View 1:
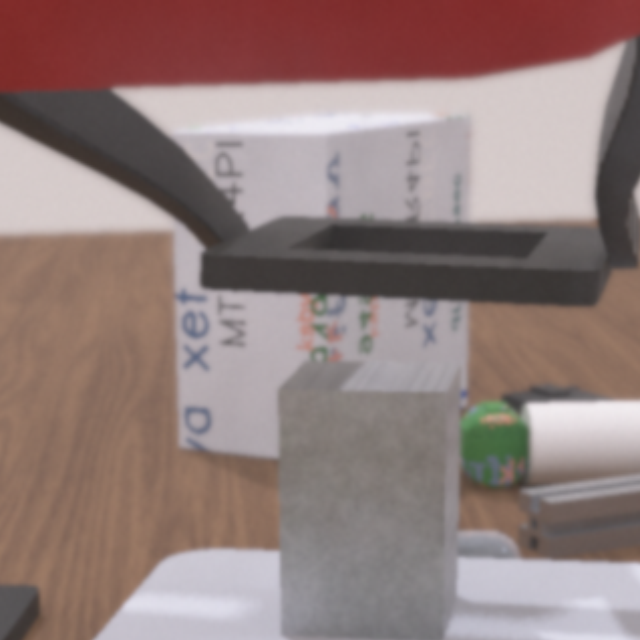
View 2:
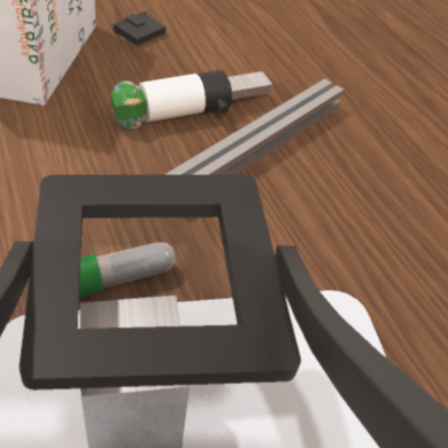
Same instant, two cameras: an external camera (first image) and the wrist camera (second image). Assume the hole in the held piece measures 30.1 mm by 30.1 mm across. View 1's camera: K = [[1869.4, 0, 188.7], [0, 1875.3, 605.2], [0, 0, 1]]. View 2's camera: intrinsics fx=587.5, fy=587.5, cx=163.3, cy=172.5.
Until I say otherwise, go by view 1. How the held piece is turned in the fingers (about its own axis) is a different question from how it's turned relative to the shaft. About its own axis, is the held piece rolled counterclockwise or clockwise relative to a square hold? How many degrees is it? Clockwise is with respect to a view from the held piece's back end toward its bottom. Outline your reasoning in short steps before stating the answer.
Across its bottom, its midline runs from [241, 265] to [609, 281]
Square in the fingers, that would run from [245, 264] to [607, 283]
So it's rolled about 4° counterclockwise
Answer: counterclockwise, 4°
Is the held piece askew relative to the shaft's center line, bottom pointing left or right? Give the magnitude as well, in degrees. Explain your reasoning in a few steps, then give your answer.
Bottom at [420, 273]
10 mm back along its center line: [424, 196]
If it were straight, that would be at [421, 196]
The difference has a component of 2.6 px right
At about 7.72 px/mm, that's 2.6 / 7.72 = 0.3 mm
Its back end leans asin(0.3 / 10) = 2° that way, so its bottom points left
Answer: left, 2°
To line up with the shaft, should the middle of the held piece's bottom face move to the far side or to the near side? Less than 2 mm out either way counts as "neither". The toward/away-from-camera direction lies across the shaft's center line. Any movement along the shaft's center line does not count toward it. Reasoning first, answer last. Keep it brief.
View 1: bottom at [420, 273], shaft at [372, 375]
View 2: bottom at [154, 272], shaft at [131, 342]
Let g be the gap along the axis, d the offset away from view 1's camera, and s the offset to the right in view 1
s ≈ 6.3 mm
In view 1 it looks 13.3 mm out along the axis: 0.98 g + 0.18 d = 13.3
In view 2 it looks 13.5 mm out along the axis: 0.5 g + 0.85 d + 0.15 s = 13.5
Solving: g = 12.2 mm, d = 7.6 mm
Answer: near side
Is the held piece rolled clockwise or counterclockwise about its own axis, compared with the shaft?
clockwise
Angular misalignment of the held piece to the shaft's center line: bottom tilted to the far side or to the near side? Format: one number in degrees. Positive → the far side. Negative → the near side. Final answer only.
0
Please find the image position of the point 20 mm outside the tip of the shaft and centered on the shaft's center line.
[372, 219]
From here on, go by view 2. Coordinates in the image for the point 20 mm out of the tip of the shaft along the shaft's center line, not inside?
[130, 285]
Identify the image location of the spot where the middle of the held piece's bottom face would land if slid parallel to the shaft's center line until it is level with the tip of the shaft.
[153, 306]
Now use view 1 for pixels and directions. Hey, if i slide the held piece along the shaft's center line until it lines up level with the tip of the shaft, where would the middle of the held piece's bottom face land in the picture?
[420, 365]
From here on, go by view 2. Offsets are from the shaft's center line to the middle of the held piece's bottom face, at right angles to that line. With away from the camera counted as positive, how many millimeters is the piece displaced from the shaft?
8.7 mm
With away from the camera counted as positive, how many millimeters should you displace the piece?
-8.7 mm
